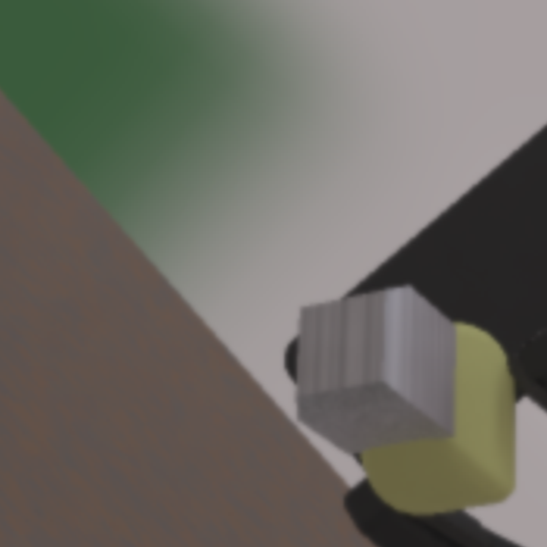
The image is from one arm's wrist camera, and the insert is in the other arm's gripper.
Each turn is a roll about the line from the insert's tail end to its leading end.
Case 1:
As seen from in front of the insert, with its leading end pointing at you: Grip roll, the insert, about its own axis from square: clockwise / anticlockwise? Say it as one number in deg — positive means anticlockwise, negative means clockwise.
-32

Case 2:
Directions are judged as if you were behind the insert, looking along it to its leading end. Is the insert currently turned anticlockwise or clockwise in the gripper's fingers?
Anticlockwise
